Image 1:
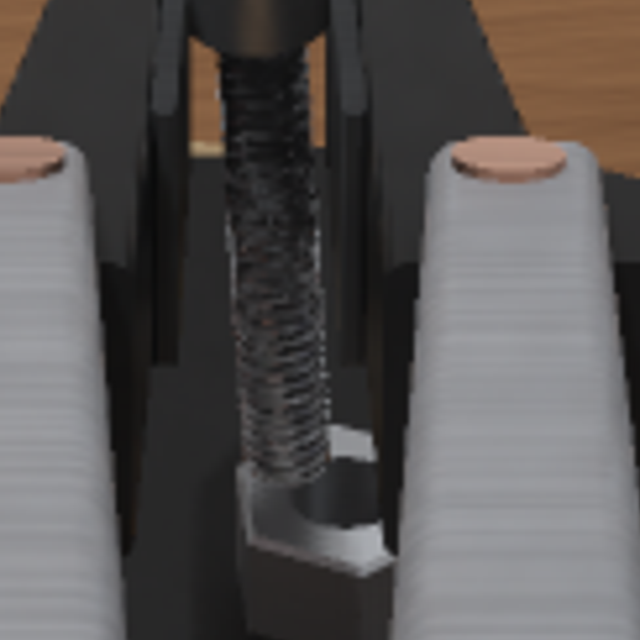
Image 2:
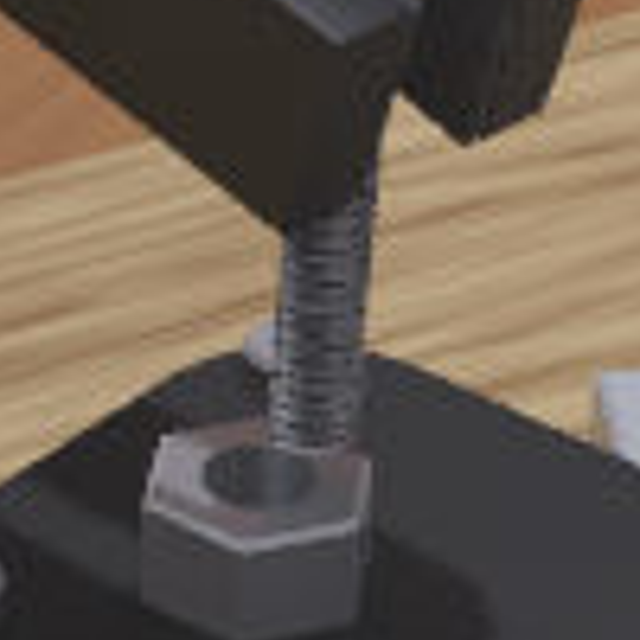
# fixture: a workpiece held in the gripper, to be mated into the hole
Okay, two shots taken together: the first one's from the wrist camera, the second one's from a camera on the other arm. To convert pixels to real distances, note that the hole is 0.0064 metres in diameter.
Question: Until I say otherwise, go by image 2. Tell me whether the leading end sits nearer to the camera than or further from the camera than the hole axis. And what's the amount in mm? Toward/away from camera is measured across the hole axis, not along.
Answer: Further, 1.9 mm
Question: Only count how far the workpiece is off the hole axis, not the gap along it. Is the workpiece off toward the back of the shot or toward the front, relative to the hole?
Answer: Toward the back
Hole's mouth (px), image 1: (345, 492)
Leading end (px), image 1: (287, 461)
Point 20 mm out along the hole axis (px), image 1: (349, 194)
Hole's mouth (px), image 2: (259, 477)
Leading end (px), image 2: (310, 434)
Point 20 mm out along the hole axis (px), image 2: (272, 149)
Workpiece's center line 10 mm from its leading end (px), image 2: (324, 271)
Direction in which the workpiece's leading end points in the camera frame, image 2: [-0.12, 0.78, 0.61]
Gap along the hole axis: 1.7 mm
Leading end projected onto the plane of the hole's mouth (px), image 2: (309, 460)
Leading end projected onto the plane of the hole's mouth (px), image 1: (287, 484)
